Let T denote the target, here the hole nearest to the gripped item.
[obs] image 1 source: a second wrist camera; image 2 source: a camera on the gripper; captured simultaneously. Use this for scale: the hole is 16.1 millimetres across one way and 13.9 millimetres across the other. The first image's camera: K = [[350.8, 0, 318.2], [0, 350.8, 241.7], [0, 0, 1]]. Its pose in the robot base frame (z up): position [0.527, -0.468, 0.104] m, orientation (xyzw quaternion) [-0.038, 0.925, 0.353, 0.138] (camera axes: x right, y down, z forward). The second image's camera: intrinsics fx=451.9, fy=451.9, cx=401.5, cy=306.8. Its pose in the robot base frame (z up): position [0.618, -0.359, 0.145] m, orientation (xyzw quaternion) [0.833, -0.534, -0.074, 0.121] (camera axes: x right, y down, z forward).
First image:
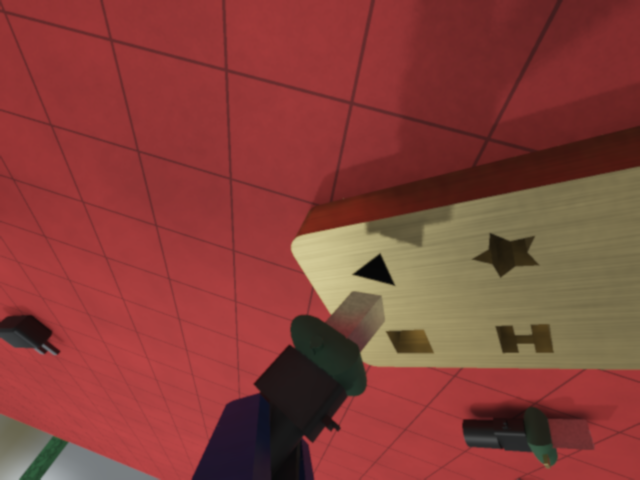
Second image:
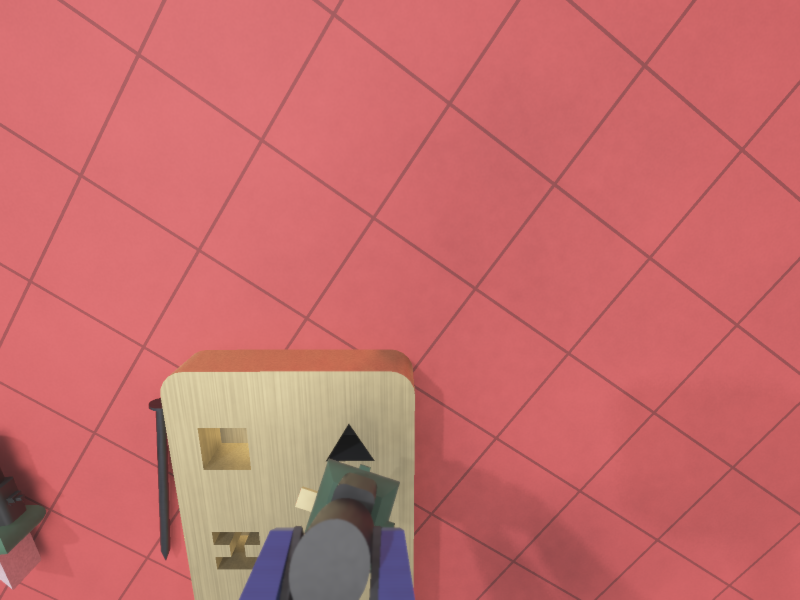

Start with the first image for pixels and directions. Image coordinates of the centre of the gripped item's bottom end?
x=373, y=301

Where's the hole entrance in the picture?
x=375, y=271

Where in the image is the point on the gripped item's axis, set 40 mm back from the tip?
x=280, y=414

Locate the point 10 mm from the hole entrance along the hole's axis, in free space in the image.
x=370, y=293

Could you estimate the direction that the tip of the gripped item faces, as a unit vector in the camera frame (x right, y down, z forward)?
[0.65, -0.64, 0.41]

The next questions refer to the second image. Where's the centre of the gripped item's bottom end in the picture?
x=357, y=495

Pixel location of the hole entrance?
x=349, y=448

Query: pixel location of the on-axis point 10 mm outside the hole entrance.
x=346, y=468

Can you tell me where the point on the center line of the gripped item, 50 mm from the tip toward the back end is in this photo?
x=334, y=556

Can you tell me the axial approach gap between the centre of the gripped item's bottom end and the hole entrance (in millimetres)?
17.5 mm

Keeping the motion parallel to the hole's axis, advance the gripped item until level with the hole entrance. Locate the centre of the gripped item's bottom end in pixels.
x=362, y=459

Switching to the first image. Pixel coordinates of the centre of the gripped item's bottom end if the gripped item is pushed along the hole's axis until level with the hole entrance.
x=382, y=261

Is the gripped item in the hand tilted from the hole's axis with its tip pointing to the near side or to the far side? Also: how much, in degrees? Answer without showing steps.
Near side, 14°

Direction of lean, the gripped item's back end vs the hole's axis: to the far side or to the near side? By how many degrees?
Far side, 14°

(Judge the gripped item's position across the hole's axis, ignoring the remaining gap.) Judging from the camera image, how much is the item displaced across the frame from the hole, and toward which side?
1.5 mm toward the right

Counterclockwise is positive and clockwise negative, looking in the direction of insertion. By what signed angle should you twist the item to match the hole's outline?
+18°

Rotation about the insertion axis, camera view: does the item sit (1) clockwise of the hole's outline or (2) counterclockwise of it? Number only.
1

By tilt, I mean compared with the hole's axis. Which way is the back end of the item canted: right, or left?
It's canted left.

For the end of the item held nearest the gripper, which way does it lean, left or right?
left

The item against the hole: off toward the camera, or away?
toward the camera

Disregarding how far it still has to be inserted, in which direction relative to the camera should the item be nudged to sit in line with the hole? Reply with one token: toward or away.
away
